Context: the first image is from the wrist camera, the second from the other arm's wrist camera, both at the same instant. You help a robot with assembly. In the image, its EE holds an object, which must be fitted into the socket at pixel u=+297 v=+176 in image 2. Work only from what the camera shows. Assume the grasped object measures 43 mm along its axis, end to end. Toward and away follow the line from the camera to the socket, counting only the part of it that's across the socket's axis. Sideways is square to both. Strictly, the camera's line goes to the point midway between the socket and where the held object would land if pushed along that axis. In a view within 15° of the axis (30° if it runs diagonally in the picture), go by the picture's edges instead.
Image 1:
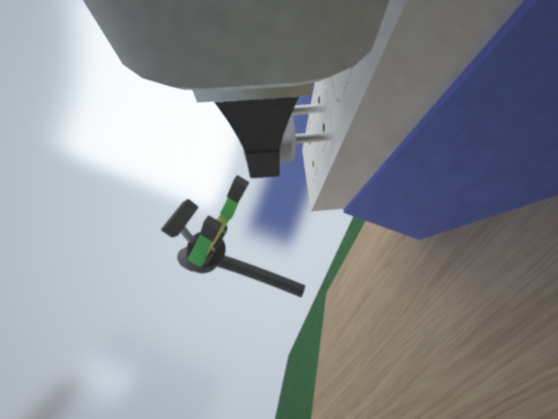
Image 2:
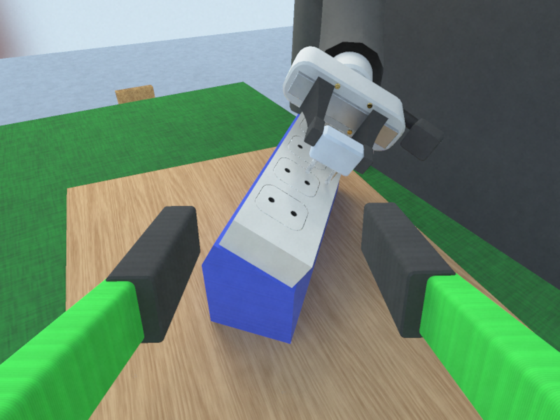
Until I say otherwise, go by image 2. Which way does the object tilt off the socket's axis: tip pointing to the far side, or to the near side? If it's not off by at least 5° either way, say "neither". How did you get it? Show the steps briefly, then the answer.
Tip at (316, 177)
30 mm back along its center line: (336, 151)
If it were straight, that would be at (336, 151)
The difference has a component of 0.1 px to the near side
At about 0.62 px/mm, that's 0.1 / 0.62 = 0.2 mm
Its rear end leans asin(0.2 / 30) = 0° that way
Final answer: neither
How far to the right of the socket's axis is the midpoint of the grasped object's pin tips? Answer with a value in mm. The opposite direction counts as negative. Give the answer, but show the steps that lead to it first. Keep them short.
Tip at (316, 177), socket at (297, 176)
Gap along the axis ≈ 1.2 mm
Pushed straight in, it lands at (315, 178)
Its miss has a component of 16.1 px right
Scale that way ≈ 1.21 px/mm
Offset = 16.1 / 1.21 = 13.3 mm
Final answer: 13.3
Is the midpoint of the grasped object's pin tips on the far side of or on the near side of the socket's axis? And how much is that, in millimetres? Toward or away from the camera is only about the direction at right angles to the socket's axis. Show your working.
Image 2: tip at (316, 177), socket at (297, 176)
Image 1: tip at (327, 121), socket at (321, 113)
Let g be the gap along the axis, d the offset away from image 2's camera, and s the offset to the right in image 2
s ≈ 13.3 mm
In image 2 it looks 8.7 mm out along the axis: 0.82 g + 0.57 d - 0.02 s = 8.7
In image 1 it looks -3.1 mm out along the axis: 0.97 g - 0.19 d - 0.12 s = -3.1
Solving: g = 1.2 mm, d = 14.0 mm
Final answer: Far side, 14.0 mm
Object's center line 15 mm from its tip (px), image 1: (298, 123)
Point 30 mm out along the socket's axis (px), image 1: (269, 117)
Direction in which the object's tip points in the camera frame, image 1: [1.00, -0.09, 0.03]
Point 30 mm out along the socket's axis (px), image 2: (316, 150)
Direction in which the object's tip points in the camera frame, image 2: [-0.45, 0.61, 0.65]
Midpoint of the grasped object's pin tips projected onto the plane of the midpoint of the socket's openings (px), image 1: (329, 121)
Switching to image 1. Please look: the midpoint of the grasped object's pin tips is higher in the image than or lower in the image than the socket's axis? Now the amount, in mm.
Lower, 4.2 mm
